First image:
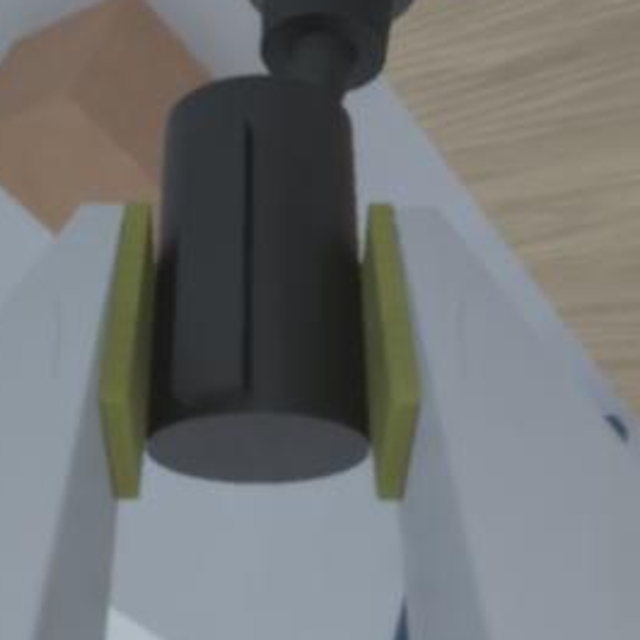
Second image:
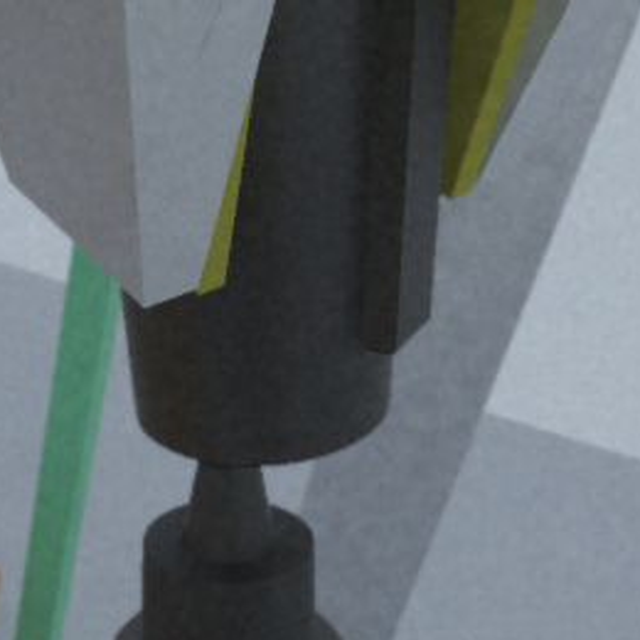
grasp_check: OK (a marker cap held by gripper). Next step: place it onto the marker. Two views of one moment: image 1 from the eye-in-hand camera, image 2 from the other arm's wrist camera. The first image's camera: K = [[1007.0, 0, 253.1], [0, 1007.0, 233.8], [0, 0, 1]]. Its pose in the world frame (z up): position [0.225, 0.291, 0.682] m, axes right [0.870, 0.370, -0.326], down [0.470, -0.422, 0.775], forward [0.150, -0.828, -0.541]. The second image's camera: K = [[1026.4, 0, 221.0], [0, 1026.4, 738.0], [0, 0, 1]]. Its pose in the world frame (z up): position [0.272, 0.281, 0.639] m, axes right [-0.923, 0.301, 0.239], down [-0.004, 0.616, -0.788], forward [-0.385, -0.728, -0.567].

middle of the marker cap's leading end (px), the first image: (258, 132)
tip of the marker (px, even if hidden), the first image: (318, 108)
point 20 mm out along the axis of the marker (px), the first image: (305, 274)
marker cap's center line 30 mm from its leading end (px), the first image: (258, 391)
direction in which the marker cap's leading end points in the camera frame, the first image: [0.00, -0.86, 0.50]
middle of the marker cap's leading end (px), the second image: (262, 404)
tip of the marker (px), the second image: (228, 455)
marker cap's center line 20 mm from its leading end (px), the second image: (252, 124)
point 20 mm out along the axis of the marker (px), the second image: (230, 163)
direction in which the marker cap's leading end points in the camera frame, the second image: [0.06, 0.71, 0.70]
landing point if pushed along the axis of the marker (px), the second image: (261, 421)
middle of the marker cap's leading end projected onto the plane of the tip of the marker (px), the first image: (260, 121)

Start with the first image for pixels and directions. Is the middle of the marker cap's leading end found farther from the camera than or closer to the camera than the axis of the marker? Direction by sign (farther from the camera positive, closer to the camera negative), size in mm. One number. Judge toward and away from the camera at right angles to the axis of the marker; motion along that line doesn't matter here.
3.5

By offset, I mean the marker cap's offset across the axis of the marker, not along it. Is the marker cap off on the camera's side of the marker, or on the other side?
the other side

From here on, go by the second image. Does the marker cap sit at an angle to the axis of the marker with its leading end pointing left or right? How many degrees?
right, 3°
